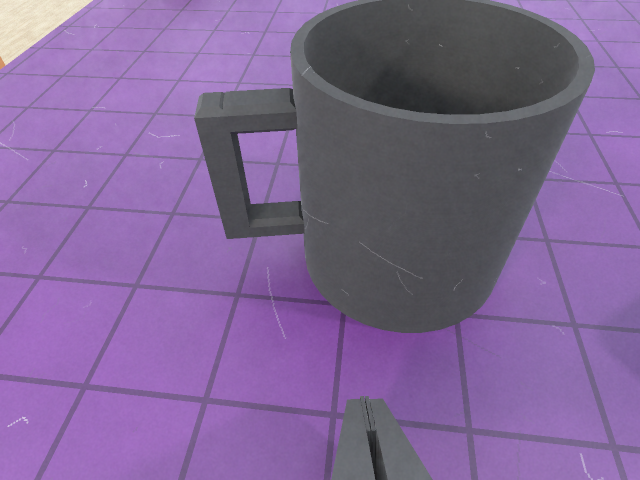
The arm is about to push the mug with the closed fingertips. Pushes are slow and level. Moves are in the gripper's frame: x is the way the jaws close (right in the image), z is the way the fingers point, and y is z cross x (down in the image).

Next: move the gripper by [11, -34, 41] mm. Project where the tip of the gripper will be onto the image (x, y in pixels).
[382, 270]

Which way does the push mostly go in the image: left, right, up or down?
up

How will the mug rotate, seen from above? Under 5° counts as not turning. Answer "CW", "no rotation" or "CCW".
no rotation
